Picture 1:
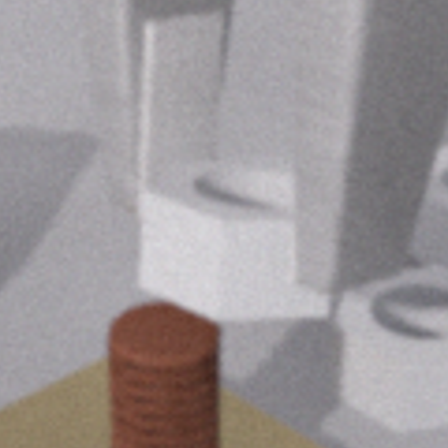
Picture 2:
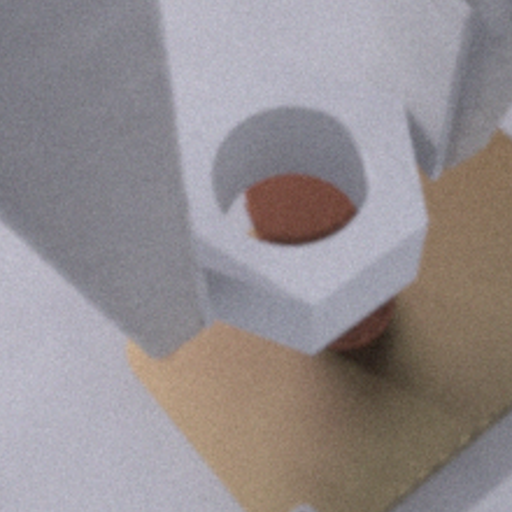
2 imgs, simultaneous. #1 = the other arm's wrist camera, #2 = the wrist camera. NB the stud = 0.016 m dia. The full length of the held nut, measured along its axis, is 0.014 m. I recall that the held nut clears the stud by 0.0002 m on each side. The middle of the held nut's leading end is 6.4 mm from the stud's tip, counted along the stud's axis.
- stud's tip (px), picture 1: (164, 328)
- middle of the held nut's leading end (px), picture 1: (247, 284)
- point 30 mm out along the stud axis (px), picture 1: (161, 132)
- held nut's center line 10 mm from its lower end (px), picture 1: (252, 214)
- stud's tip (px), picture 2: (304, 184)
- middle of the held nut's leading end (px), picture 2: (293, 236)
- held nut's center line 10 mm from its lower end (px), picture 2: (291, 192)
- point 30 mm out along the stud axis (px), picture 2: (246, 13)
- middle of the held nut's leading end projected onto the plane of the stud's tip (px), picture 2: (303, 264)
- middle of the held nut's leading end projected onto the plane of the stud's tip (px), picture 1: (246, 324)
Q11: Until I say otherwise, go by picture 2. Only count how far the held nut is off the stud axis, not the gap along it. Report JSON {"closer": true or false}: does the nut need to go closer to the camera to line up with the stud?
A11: {"closer": false}
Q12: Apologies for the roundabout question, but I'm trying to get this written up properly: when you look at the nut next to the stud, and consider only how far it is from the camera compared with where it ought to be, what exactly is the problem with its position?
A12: It's too close to the camera
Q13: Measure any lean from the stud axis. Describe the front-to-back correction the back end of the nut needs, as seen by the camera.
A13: Leaning away from the camera
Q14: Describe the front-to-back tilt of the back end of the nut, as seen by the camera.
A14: Leaning toward the camera
